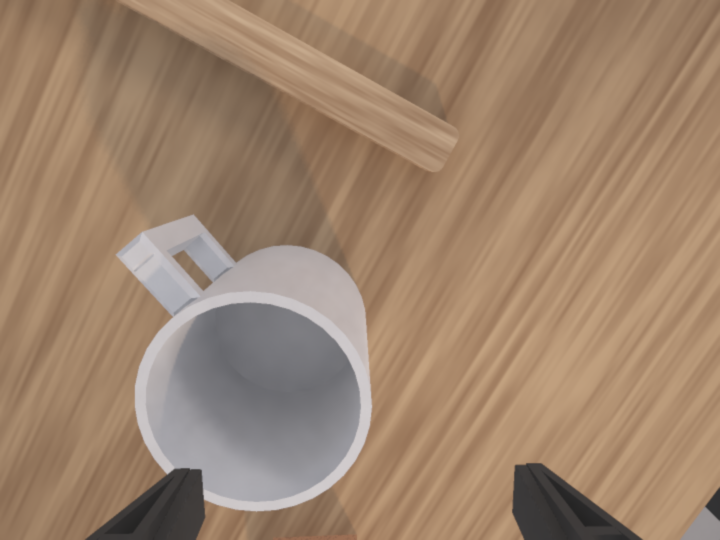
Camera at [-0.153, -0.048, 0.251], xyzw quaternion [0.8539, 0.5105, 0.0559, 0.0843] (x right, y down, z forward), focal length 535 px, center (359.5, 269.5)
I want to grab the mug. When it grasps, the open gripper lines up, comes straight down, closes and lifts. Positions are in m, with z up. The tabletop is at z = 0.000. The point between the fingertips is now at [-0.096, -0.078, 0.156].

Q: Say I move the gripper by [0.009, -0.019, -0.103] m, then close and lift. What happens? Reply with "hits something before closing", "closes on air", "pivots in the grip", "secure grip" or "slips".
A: secure grip

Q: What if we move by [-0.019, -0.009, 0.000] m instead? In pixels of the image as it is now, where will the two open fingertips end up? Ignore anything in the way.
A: [109, 434] and [426, 429]

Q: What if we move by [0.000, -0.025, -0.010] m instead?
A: [119, 515] and [396, 511]

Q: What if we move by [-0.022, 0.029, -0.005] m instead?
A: [280, 321] and [593, 317]

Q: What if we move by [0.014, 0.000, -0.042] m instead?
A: [271, 440] and [490, 437]
